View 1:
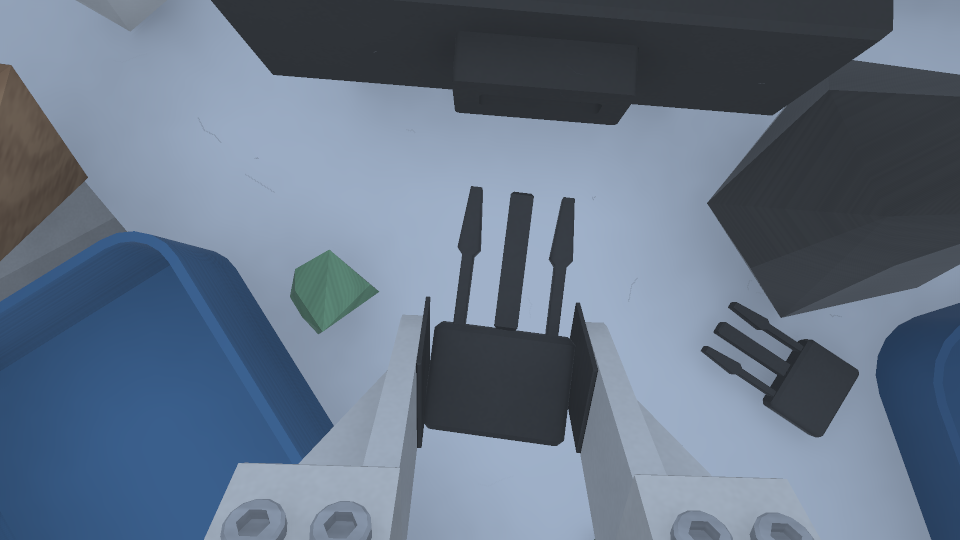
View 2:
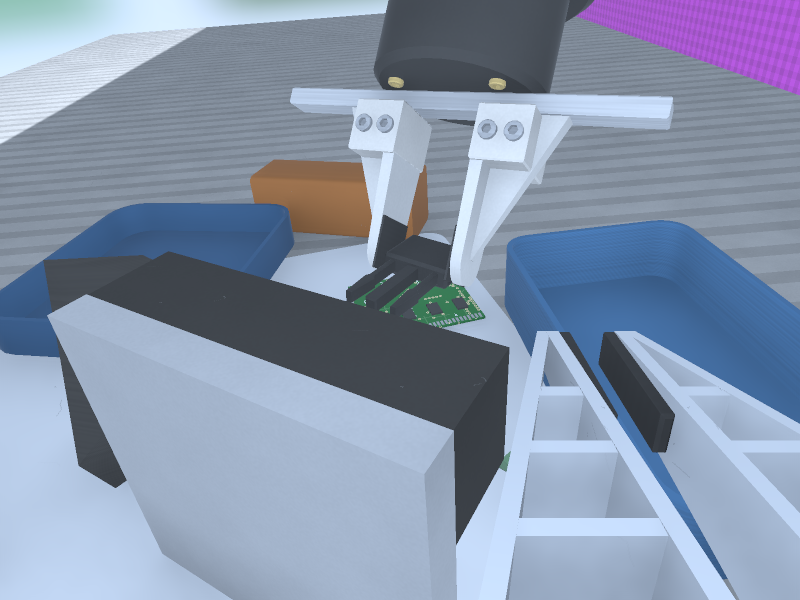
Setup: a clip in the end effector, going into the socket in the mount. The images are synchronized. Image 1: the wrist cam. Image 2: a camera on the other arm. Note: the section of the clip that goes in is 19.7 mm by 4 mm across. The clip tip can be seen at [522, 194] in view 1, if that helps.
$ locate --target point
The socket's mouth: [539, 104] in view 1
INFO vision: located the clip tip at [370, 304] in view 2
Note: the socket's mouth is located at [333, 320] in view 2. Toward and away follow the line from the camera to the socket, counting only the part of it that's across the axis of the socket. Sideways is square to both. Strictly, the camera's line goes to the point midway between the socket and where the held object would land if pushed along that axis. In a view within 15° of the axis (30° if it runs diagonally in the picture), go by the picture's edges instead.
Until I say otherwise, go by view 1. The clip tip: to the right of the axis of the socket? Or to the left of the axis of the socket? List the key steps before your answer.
Tip at [522, 194], socket at [539, 104]
Gap along the axis ≈ 14.8 mm
Pushed straight in, it lands at [528, 111]
Its miss has a component of 10.9 px to the left
Scale that way ≈ 5.83 px/mm
Offset = 10.9 / 5.83 = 1.9 mm
Final answer: left
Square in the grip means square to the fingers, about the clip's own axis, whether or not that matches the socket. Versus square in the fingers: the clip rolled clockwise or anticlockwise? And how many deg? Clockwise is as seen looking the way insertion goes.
anticlockwise, 5°
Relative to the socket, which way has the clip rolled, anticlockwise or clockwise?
anticlockwise
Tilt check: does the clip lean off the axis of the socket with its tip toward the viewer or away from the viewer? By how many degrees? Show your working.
If it were straight, the clip would be seen about 77° from end-on
It's seen about 79° from end-on
Its tail end leans 79 - 77 = 2° away from the viewer, so its tip points toward the viewer
Final answer: toward, 2°
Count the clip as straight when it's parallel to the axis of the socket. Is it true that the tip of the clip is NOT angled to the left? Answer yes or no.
yes
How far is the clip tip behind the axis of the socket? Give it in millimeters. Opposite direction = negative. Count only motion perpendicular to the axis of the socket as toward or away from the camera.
3.1
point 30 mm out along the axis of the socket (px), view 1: [527, 281]
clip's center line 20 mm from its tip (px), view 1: [507, 309]
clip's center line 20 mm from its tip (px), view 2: [407, 275]
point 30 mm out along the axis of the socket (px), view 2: [391, 269]
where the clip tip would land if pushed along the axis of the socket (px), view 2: [340, 331]
